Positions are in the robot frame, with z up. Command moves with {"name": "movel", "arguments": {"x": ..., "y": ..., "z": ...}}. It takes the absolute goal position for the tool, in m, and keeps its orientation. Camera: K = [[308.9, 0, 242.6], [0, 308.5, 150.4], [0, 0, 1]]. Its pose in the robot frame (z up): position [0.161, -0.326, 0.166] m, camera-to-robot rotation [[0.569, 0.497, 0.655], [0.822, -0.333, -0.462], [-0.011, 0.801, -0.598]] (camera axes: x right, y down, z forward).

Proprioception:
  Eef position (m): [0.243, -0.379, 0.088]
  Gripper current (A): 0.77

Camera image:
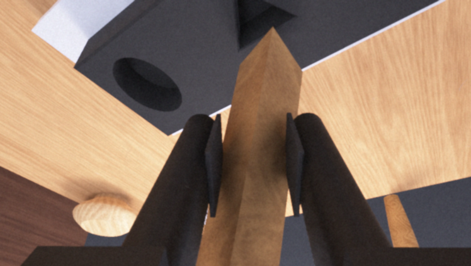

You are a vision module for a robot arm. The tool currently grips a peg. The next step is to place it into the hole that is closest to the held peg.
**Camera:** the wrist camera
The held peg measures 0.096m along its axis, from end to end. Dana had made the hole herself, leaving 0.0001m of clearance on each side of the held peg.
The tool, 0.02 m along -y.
{"name": "movel", "arguments": {"x": 0.243, "y": -0.399, "z": 0.088}}
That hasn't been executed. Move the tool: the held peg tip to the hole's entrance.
{"name": "movel", "arguments": {"x": 0.230, "y": -0.379, "z": 0.078}}
